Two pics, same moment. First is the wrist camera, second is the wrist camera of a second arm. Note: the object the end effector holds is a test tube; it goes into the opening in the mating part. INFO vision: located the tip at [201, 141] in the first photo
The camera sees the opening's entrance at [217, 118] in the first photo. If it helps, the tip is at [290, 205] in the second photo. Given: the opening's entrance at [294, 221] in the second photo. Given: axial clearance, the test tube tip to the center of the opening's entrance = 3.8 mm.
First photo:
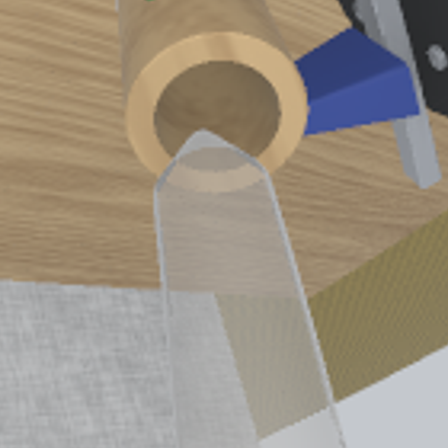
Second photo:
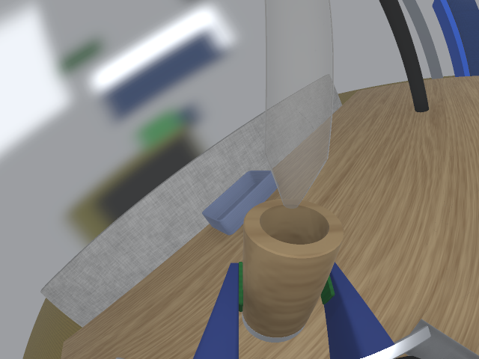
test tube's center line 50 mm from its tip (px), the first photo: [244, 363]
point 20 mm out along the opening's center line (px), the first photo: [234, 185]
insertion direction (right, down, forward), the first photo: [0.00, -0.60, 0.80]
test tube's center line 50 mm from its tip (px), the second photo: [299, 33]
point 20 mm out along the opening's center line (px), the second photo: [303, 157]
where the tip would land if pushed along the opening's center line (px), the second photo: [289, 215]
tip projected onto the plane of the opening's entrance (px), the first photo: [199, 130]
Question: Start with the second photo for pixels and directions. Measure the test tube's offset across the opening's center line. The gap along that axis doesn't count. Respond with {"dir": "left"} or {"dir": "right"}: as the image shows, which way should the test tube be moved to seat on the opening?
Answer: {"dir": "right"}
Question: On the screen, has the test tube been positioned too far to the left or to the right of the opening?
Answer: It has been positioned too far to the left.
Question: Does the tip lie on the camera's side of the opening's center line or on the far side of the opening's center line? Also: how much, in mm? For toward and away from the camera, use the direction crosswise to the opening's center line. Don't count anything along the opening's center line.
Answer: far side, 3.2 mm
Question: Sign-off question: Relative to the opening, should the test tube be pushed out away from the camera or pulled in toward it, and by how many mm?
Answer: In toward the camera, 3.2 mm
